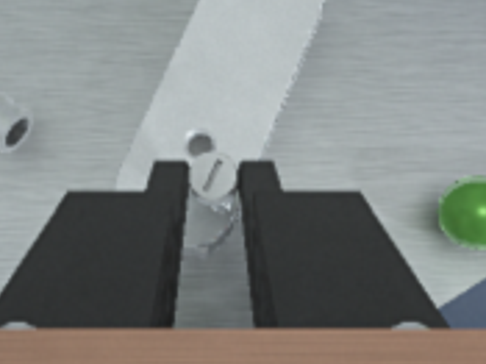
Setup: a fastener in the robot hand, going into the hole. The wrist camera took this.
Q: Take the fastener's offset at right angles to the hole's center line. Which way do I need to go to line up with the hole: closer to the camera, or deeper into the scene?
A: Deeper into the scene.

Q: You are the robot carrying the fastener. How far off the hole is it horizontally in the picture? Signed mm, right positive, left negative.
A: +5.2 mm

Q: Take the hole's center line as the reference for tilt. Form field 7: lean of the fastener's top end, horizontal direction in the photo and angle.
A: Left, 5°

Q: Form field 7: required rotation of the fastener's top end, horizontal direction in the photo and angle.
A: Right, 5°
